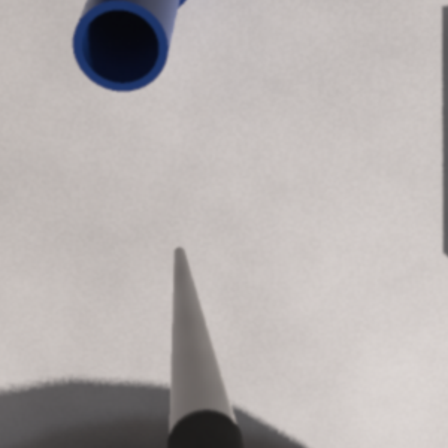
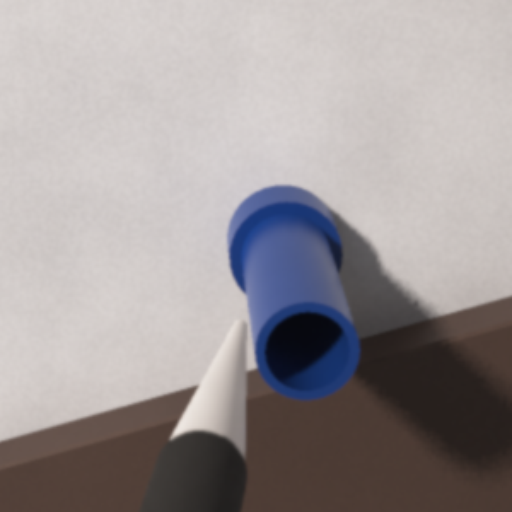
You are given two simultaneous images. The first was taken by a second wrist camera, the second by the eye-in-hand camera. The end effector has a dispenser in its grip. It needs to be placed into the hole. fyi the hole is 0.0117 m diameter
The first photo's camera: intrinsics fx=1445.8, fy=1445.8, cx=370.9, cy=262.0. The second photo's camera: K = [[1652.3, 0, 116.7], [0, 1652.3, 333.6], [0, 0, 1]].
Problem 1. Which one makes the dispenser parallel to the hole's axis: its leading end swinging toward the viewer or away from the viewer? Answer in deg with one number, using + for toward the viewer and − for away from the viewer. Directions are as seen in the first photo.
-1
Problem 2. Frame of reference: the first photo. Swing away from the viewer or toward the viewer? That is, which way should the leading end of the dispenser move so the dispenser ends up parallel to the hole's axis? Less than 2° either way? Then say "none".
none
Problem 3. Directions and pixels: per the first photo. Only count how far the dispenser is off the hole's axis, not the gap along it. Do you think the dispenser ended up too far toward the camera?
No
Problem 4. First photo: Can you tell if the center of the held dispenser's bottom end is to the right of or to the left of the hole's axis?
right
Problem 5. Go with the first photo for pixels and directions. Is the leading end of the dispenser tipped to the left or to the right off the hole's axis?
left
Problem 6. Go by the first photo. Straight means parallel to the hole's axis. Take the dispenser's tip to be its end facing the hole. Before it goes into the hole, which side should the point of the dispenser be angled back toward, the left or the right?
It should be angled back toward the right.
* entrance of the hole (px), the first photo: (120, 46)
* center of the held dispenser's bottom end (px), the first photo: (179, 252)
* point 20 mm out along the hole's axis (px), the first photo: (106, 91)
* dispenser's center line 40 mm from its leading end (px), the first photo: (202, 421)
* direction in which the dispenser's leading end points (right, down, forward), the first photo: [-0.18, -0.48, 0.86]
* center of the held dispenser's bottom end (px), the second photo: (240, 325)
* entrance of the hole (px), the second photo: (307, 351)
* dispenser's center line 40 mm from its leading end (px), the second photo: (205, 456)
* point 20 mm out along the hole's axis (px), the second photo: (319, 407)
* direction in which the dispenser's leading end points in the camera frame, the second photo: [0.15, -0.30, 0.94]
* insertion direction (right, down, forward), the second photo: [0.03, -0.34, 0.94]
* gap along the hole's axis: 36.2 mm
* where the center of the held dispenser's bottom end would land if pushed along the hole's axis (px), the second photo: (229, 235)
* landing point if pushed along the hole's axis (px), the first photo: (193, 151)
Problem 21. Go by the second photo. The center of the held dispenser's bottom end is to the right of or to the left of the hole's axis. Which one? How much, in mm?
left, 7.6 mm
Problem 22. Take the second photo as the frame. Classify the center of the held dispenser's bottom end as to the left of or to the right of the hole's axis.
left
